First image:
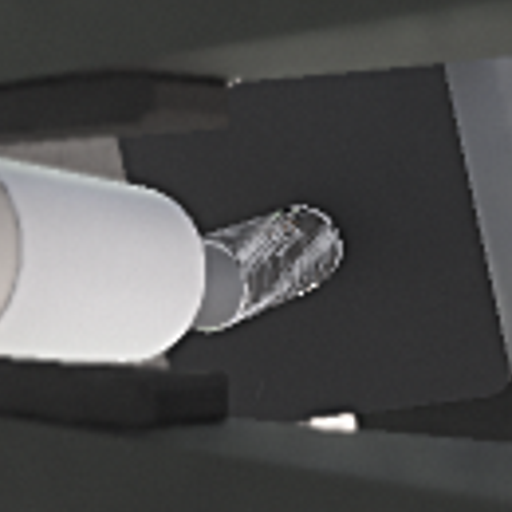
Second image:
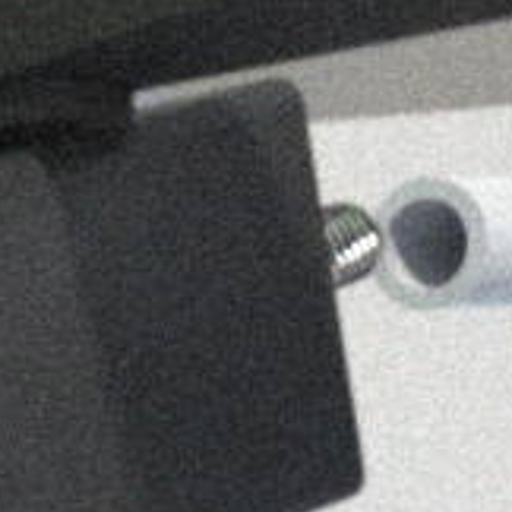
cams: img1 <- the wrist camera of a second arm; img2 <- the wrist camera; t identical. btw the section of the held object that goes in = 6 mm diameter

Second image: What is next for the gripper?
Tilt the held object's rear end 12 degrees up in the image, pivoting on its tip. Then push it straight in.
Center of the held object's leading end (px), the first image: [202, 286]
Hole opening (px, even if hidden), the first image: [125, 273]
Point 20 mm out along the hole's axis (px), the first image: [267, 289]
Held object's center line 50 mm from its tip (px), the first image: [425, 198]
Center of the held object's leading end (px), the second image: [350, 240]
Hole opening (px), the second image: [424, 244]
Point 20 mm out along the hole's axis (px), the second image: [249, 247]
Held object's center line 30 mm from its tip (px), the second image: [40, 347]
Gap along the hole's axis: 9 mm
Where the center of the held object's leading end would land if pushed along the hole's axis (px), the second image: [428, 240]
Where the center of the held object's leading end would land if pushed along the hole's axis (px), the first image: [130, 278]
